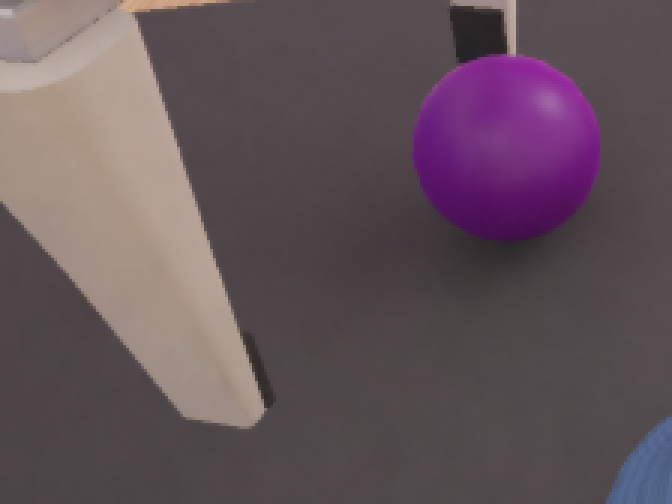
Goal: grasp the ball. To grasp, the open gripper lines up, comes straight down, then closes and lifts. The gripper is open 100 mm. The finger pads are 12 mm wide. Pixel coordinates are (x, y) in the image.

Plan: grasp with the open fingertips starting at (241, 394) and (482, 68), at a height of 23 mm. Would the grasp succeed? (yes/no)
no
